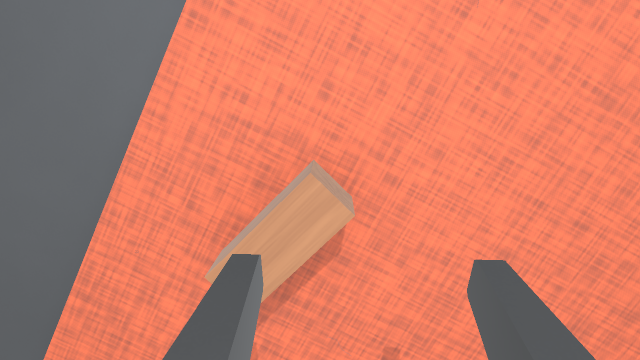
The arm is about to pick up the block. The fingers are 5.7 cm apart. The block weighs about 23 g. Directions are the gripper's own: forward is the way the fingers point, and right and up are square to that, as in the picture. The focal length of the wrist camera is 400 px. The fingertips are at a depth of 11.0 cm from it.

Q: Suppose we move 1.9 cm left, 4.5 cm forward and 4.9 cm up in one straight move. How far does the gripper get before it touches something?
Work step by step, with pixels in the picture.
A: Path of the gripper's tip: (365, 272) to (303, 54)
Height above the table: 7.2 cm to 4.0 cm
Nothing is in the way.
Answer: All the way

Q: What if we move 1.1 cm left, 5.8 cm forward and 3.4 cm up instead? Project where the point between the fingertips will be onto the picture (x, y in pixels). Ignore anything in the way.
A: (330, 89)

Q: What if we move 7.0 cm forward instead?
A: (354, 159)

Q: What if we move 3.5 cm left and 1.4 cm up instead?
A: (232, 226)
